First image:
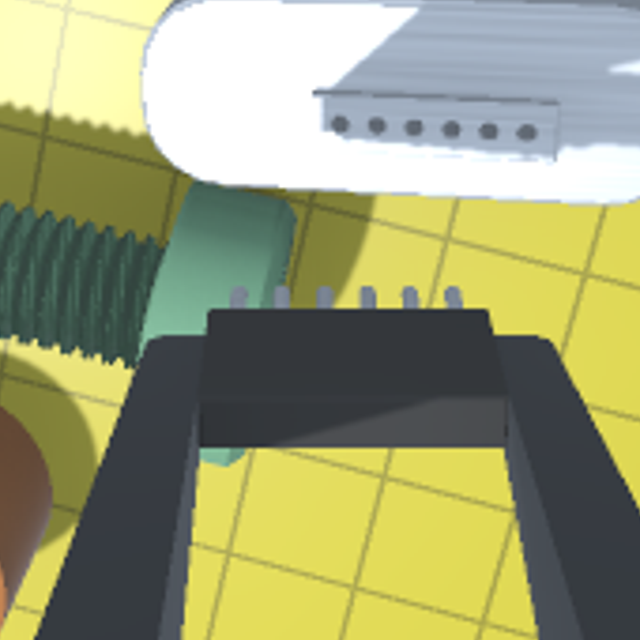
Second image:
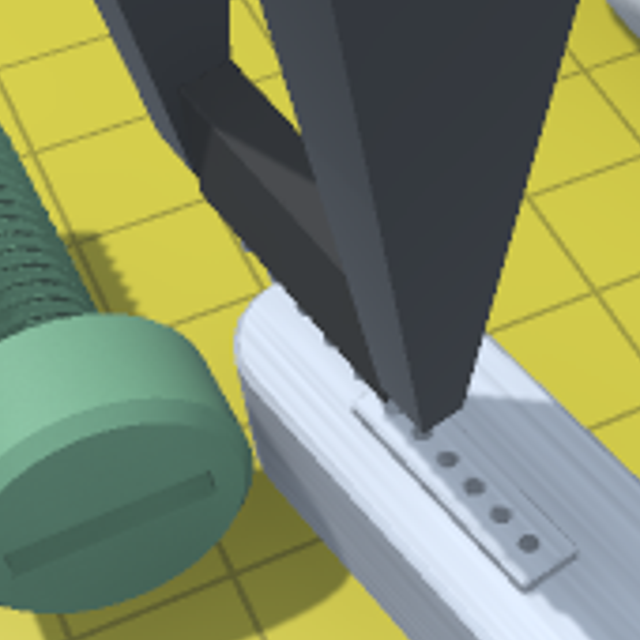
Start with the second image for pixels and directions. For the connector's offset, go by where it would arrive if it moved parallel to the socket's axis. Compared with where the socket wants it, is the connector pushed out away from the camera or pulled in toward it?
Pushed out
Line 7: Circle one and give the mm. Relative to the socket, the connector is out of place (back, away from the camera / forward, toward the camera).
Back, away from the camera, 2.4 mm
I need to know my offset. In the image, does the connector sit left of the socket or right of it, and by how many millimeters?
Left of it, 14.2 mm
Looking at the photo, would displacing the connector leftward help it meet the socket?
No
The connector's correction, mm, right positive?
14.2 mm
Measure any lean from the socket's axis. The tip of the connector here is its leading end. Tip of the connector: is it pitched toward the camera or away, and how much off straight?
Away, 7.2°
